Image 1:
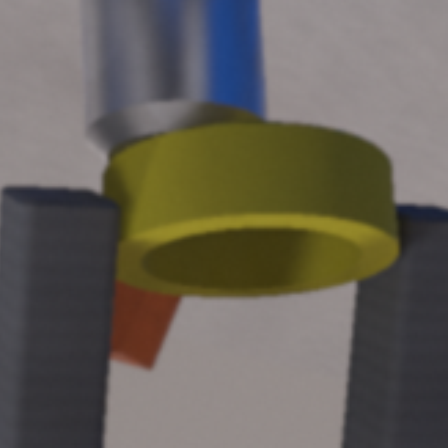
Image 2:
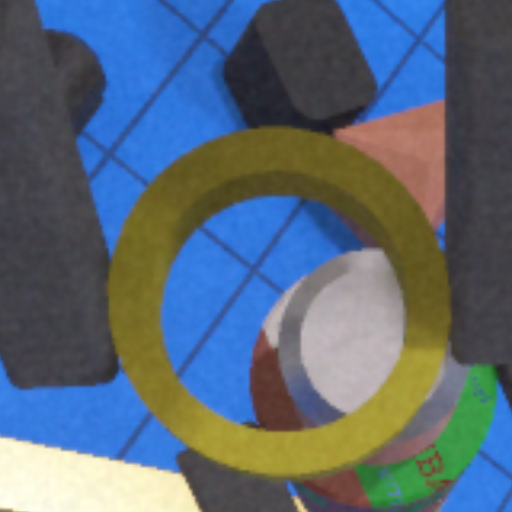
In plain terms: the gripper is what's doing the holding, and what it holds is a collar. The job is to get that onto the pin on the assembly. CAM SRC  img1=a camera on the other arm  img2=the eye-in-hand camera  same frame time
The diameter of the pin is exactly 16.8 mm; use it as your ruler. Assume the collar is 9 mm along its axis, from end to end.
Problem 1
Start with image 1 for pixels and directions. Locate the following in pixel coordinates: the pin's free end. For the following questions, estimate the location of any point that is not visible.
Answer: [178, 155]

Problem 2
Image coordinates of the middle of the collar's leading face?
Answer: [248, 173]

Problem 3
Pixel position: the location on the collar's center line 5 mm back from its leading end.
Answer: [250, 224]

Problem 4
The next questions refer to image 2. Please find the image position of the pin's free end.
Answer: [375, 344]

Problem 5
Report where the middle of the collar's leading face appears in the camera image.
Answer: [284, 319]

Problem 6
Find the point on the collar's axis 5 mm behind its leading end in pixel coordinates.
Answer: [282, 309]

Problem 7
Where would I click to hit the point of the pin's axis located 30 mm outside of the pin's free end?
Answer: [377, 274]

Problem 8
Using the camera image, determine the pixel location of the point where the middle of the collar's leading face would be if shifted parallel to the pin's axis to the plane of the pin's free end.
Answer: [284, 320]

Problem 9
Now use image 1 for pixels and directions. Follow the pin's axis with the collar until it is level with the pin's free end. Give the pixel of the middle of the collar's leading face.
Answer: [248, 169]

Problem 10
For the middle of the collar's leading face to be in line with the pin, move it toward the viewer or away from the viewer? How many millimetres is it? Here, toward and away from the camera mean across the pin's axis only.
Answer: 5 mm toward

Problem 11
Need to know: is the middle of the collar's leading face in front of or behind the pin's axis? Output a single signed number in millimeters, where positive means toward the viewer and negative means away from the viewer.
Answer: -5

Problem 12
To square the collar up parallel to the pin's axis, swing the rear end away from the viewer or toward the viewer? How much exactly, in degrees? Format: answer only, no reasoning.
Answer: 1° away

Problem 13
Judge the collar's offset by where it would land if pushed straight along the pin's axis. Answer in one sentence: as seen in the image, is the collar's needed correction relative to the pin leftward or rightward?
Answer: Its needed correction is leftward.
